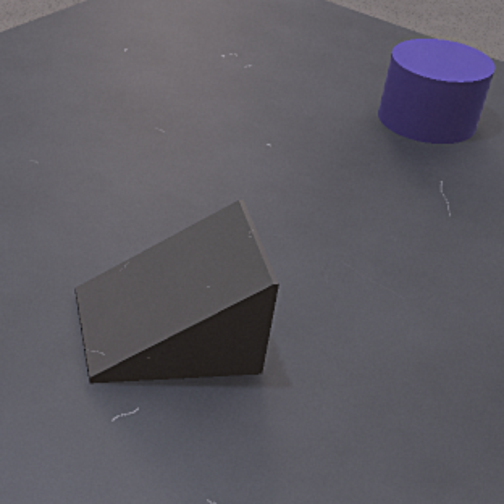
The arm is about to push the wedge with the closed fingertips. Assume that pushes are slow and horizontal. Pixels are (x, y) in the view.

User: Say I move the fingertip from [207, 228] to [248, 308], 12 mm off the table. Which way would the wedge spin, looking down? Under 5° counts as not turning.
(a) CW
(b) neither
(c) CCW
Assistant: a
